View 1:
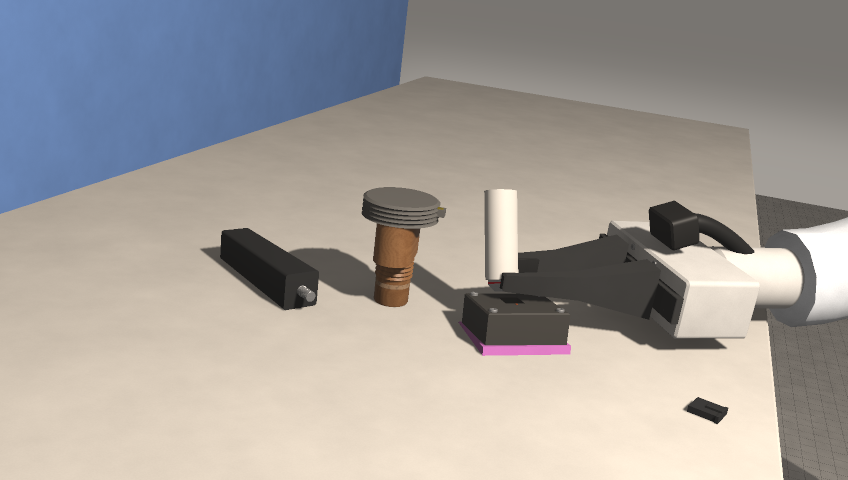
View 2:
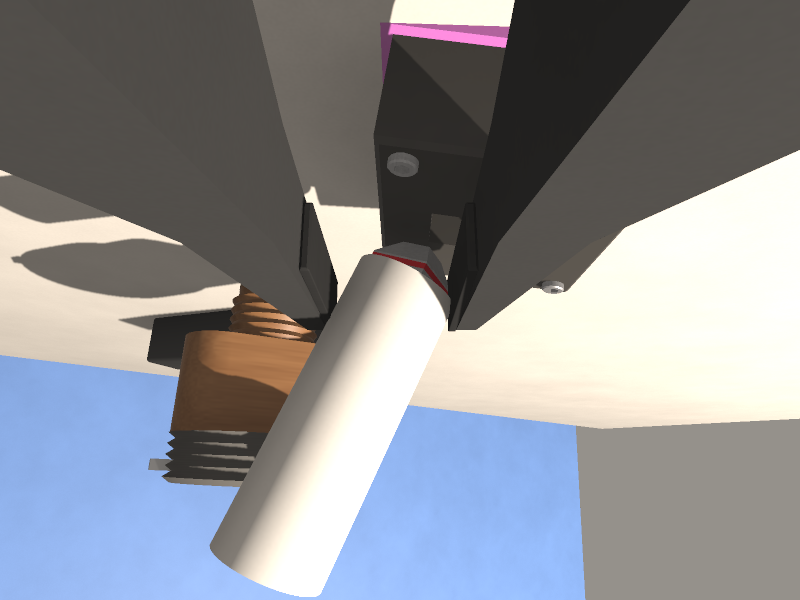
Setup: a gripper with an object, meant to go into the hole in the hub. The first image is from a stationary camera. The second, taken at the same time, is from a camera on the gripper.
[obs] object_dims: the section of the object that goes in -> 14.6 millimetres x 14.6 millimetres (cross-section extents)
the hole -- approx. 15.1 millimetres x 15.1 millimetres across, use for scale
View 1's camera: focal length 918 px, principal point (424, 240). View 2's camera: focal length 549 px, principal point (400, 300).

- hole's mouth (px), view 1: (511, 300)
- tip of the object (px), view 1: (502, 291)
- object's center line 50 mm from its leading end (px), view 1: (501, 223)
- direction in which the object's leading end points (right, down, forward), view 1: [0.01, 1.00, -0.06]
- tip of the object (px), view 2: (422, 252)
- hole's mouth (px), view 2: (462, 233)
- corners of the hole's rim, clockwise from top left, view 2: (431, 213), (501, 223), (490, 250), (428, 241)
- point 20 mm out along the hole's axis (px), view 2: (452, 316)
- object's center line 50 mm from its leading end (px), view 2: (323, 452)
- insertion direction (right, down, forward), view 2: [0.15, -0.94, 0.30]
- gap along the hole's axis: 4 mm
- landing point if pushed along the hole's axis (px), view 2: (425, 236)
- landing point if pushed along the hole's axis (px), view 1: (501, 297)

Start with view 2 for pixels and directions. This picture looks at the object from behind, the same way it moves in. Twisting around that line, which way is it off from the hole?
Counterclockwise.

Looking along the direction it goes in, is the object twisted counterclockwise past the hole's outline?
Yes.

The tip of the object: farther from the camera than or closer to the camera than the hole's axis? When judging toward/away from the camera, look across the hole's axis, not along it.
farther

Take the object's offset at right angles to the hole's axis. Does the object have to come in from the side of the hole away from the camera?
Yes

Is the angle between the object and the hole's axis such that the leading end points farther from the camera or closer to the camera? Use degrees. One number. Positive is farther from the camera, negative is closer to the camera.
0

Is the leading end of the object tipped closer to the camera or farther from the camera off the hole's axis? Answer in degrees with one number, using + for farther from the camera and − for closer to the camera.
0

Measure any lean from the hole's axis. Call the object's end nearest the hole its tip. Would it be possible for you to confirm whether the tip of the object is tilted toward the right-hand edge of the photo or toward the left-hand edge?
It is tilted toward the right-hand edge.

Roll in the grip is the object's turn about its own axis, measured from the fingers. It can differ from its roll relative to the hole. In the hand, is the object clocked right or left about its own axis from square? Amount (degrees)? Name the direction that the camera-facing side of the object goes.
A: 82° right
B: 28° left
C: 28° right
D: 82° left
B

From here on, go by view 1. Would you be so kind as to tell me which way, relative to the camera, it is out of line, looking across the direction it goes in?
Away from the camera

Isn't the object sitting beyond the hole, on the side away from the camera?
Yes
